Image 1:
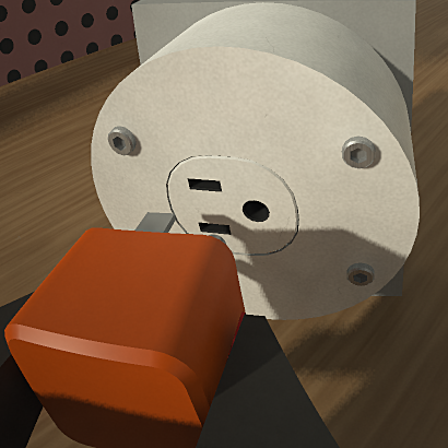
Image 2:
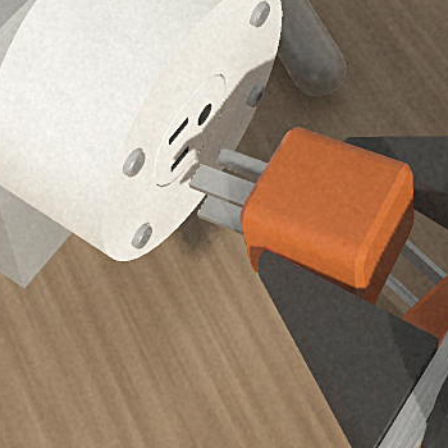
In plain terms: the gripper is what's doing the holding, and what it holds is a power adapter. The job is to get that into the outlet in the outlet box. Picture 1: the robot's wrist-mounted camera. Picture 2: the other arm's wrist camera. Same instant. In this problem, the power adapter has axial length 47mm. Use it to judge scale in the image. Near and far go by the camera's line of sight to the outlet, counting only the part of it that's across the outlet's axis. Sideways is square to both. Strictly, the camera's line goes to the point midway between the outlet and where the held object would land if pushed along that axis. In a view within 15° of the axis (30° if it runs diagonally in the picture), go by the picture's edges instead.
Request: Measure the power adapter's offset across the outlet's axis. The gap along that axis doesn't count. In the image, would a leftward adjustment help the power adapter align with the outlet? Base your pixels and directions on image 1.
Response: No

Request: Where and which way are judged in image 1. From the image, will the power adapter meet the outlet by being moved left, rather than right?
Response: No

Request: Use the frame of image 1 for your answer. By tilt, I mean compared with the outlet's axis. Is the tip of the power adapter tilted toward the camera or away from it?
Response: away

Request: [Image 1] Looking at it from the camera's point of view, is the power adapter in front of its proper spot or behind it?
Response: behind

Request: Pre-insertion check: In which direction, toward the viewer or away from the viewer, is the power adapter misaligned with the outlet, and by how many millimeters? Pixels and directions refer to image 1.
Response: Away from the viewer, 4.9 mm
